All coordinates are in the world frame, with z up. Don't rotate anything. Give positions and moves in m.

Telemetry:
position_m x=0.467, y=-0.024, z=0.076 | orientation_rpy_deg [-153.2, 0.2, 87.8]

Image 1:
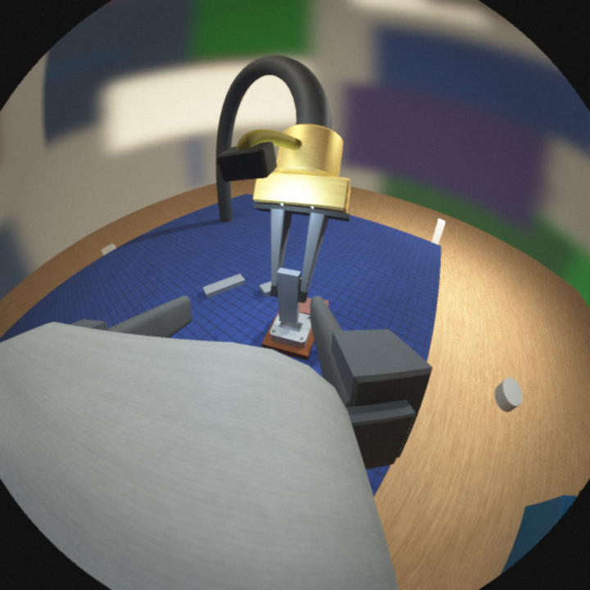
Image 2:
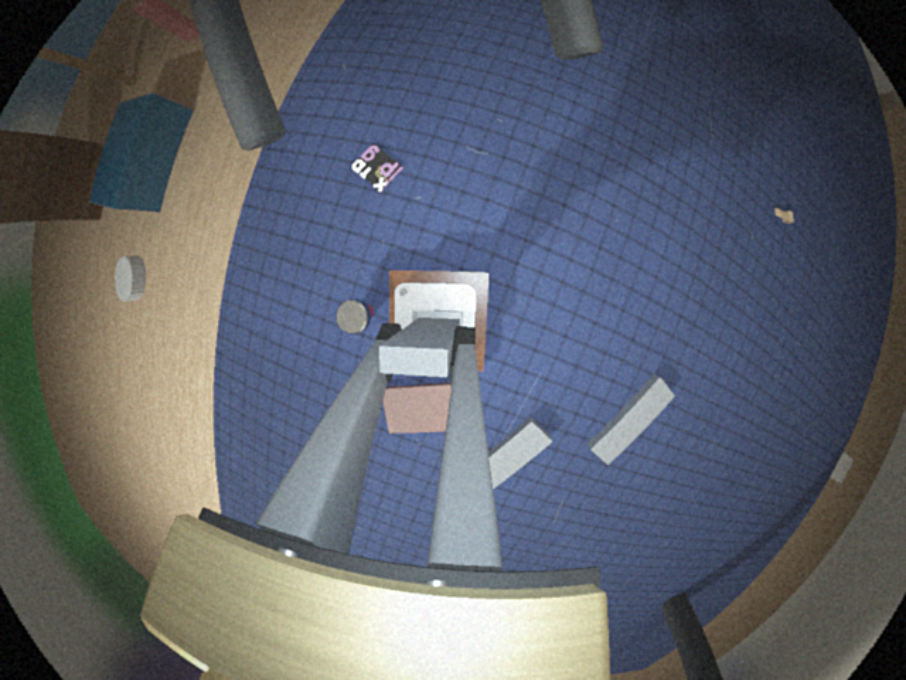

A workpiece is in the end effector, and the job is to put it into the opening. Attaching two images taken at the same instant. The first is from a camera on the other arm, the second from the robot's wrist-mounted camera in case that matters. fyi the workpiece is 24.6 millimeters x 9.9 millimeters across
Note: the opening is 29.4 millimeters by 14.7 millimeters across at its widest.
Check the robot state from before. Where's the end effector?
x=0.467, y=-0.024, z=0.076
